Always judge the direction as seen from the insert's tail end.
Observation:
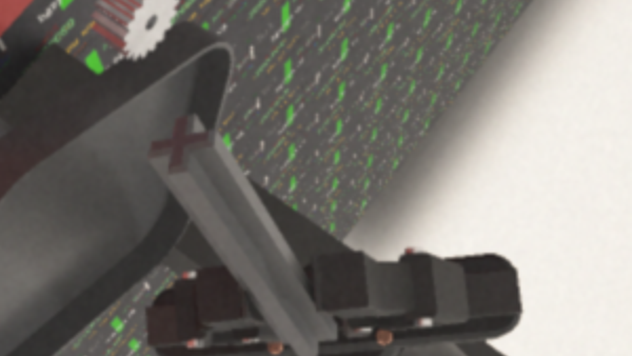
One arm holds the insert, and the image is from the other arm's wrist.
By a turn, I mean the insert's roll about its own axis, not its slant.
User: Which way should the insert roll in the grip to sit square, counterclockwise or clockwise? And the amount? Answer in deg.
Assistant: 4° clockwise
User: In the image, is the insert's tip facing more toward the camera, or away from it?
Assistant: toward
